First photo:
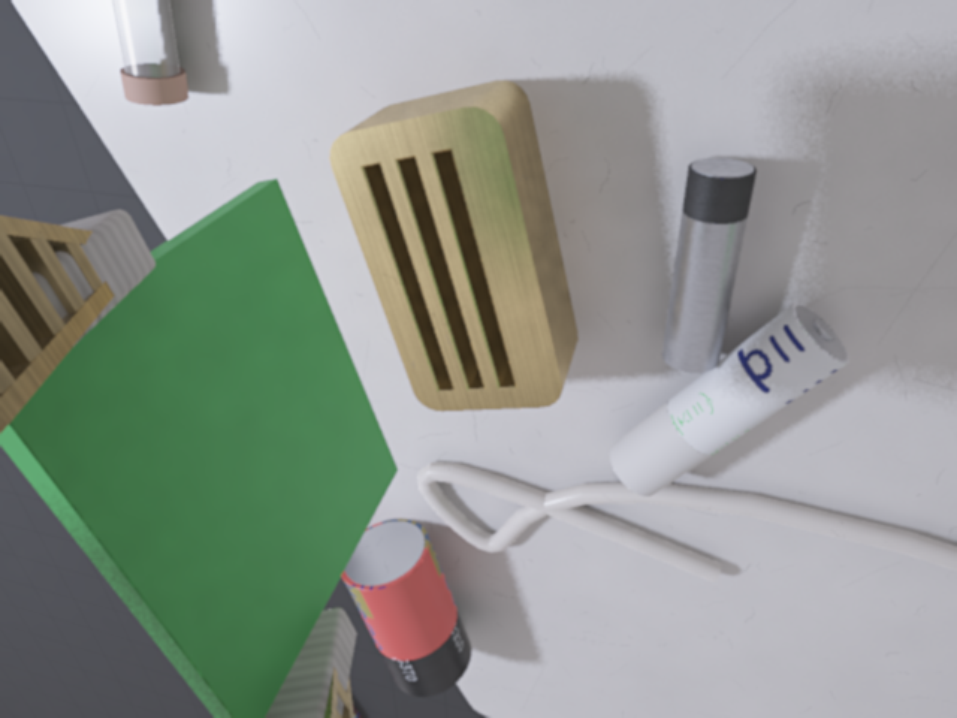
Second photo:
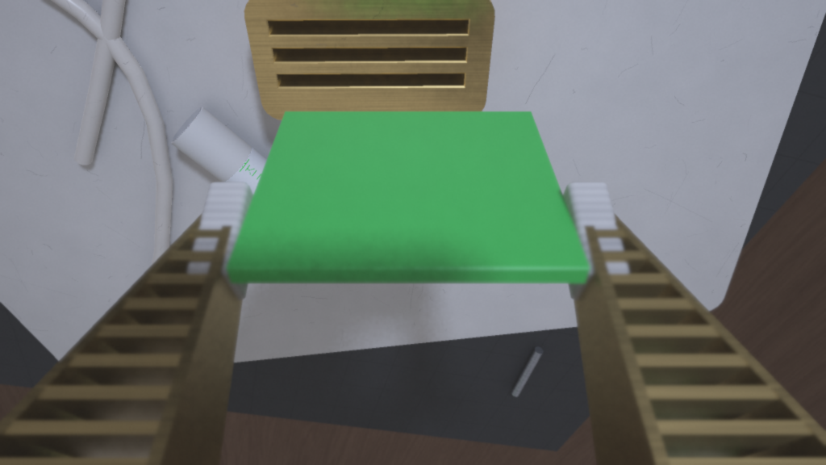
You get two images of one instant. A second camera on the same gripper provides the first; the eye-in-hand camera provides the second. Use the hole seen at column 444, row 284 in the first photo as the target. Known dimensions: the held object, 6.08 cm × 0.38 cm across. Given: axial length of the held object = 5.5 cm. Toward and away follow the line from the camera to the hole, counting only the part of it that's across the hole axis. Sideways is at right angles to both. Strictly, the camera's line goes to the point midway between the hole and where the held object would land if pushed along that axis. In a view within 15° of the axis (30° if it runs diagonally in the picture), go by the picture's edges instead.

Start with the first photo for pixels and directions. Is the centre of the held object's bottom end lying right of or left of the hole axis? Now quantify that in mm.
left, 10.2 mm
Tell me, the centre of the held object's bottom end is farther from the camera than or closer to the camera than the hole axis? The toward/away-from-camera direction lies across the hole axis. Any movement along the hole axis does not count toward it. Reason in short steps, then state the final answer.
The first photo: leading end at (336, 342), hole at (444, 284)
The second photo: leading end at (408, 117), hole at (369, 55)
Let g be the gap along the axis, d the offset away from the first photo's camera, and s the offset to the right in the first photo
s ≈ -10.2 mm
In the first photo it looks 19.5 mm out along the axis: 0.55 g + 0.83 d + 0.05 s = 19.5
In the second photo it looks 13.5 mm out along the axis: 0.38 g - 0.61 d + 0.69 s = 13.5
Solving: g = 44.9 mm, d = -5.7 mm
=> closer
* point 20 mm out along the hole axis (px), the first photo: (414, 327)
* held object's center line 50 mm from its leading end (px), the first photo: (156, 561)
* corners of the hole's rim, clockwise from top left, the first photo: (396, 160), (414, 157), (484, 389), (468, 389)
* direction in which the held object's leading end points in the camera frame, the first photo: [0.27, -0.55, 0.79]
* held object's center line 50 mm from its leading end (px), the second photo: (408, 256)
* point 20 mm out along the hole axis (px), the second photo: (366, 82)
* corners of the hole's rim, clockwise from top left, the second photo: (272, 48), (466, 47), (465, 61), (274, 62)
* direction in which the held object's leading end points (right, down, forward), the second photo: [0.00, -0.64, 0.77]
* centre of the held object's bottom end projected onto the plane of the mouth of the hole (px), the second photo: (406, 48)
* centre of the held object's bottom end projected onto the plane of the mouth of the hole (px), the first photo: (422, 241)
